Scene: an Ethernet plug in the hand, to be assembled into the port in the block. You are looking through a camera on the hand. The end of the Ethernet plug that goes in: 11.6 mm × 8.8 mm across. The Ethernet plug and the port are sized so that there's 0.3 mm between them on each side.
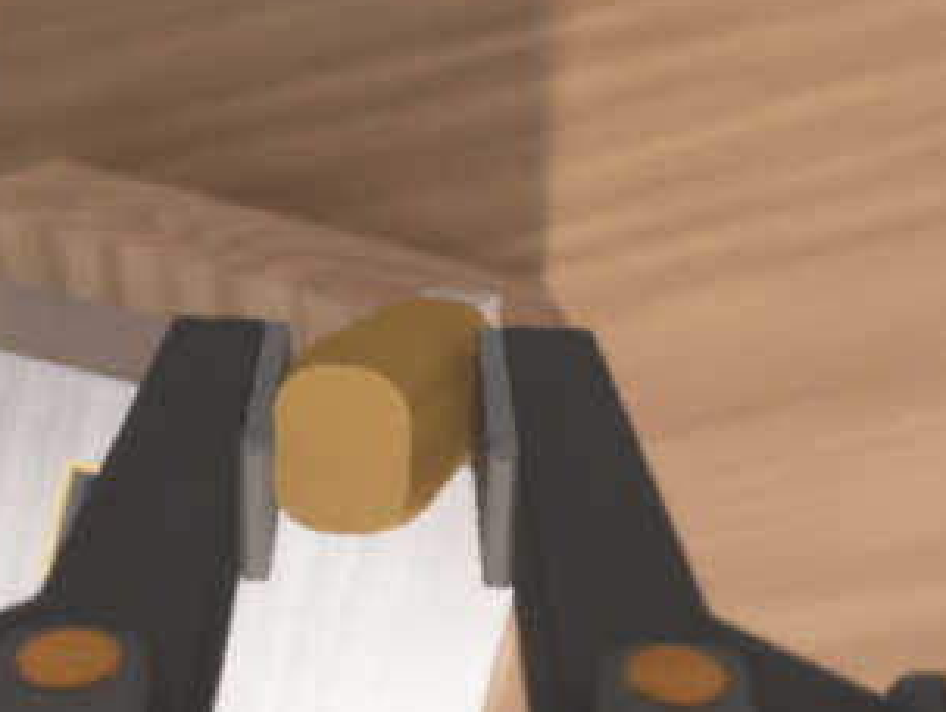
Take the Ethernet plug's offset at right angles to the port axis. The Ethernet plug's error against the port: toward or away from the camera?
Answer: Toward
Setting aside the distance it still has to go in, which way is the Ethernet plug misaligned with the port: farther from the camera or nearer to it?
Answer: Nearer
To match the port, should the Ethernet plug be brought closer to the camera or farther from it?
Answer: Farther
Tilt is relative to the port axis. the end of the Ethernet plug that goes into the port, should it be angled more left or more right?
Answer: left
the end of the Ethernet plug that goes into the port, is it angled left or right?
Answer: right
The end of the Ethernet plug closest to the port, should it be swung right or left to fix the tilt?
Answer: It should be swung left.
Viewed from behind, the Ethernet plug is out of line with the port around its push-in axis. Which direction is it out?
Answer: Counterclockwise
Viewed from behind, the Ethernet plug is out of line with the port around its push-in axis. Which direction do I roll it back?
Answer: Clockwise
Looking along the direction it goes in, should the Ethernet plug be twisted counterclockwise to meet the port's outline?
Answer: No.
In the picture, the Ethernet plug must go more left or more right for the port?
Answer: More left
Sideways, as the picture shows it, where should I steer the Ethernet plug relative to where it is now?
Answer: Further left
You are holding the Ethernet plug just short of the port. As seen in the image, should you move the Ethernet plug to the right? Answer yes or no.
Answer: No
